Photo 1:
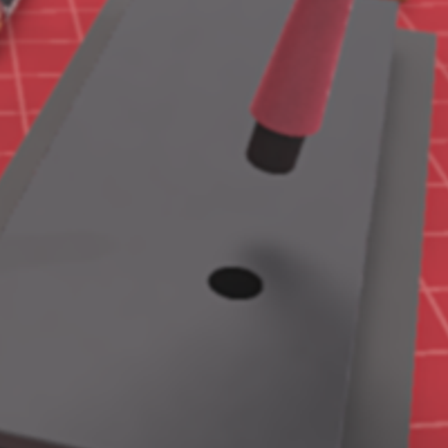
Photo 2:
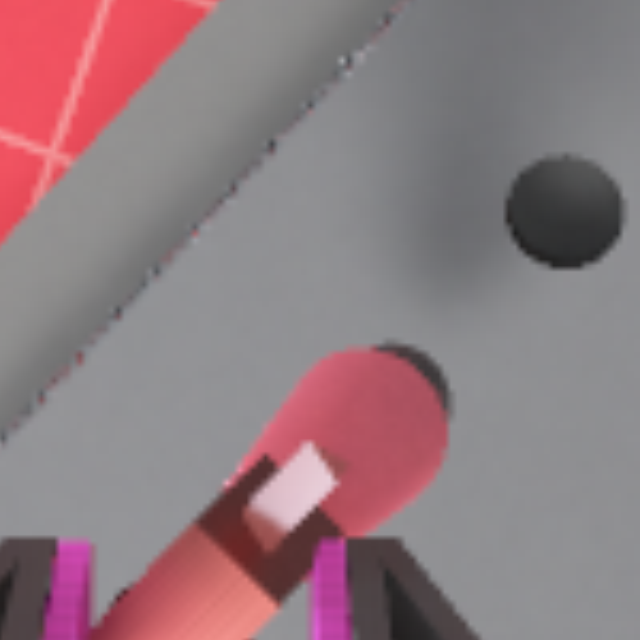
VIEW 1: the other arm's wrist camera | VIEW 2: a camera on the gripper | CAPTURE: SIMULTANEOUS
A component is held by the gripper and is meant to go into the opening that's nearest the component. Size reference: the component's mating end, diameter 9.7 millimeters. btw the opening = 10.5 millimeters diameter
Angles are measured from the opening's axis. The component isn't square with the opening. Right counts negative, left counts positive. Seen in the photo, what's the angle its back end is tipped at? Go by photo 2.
9°
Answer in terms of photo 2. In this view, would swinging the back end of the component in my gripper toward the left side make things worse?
Yes
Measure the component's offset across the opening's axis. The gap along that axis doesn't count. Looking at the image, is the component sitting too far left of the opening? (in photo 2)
Yes
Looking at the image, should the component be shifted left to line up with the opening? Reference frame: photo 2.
No
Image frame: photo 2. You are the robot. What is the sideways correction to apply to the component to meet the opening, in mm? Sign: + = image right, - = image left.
+10 mm
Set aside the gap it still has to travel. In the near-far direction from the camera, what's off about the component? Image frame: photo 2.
It's too far from the camera.
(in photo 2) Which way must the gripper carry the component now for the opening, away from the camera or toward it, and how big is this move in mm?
Toward the camera, 15 mm.
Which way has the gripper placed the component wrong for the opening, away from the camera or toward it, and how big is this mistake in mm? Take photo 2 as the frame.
Away from the camera, 15 mm.
